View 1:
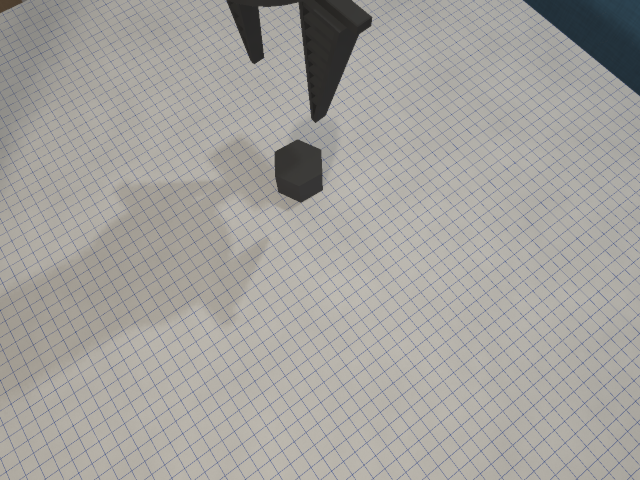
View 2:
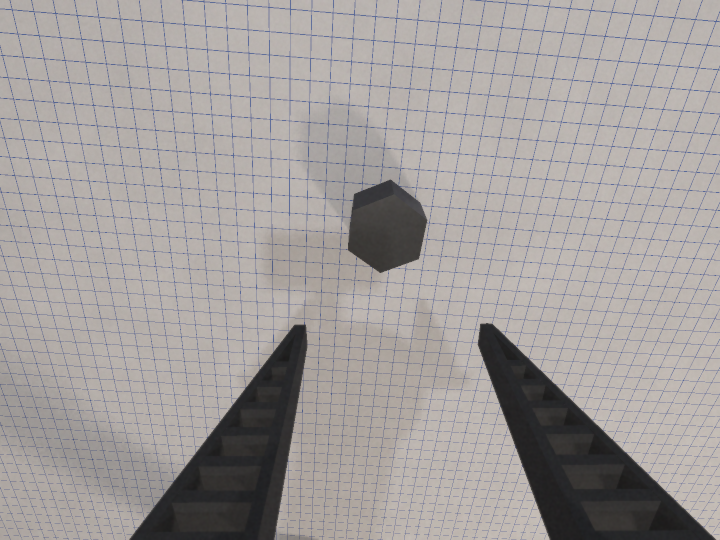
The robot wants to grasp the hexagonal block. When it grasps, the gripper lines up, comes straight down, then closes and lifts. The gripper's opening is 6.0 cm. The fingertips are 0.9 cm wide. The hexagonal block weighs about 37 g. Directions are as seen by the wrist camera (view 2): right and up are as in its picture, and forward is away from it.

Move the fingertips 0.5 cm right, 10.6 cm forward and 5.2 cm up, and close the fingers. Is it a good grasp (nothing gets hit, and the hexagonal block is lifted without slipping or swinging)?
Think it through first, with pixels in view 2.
Open fingertips: (336, 220) and (438, 219)
Their height above the table: 0.4 cm
Way in: clear.
The fingers overlap it by 2.6 cm from their tips.
Width at the pads: 4.0 cm
Once gripped, the pads press on it about 5° from head-on.
Weight: about 37 g
Center of mass: (385, 225), 0.1 cm horizontally from the middle of where it's gripped
The pads can hold that.
Answer: Yes.

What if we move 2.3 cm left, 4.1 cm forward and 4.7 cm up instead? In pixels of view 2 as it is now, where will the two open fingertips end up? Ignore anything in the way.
(265, 214) and (401, 213)

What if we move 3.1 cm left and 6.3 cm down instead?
(217, 515) and (389, 514)
